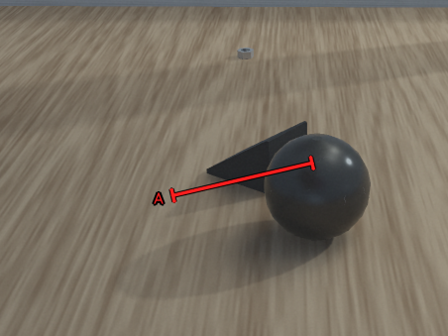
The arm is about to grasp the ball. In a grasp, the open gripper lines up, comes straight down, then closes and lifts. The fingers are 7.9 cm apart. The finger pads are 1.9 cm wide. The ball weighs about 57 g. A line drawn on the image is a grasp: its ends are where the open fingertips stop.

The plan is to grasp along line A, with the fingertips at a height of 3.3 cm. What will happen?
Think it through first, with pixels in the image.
Open fingertips: (172, 195) and (312, 163)
Way in: a finger hits the ball at (320, 134).
Answer: A finger hits the ball on the way in.
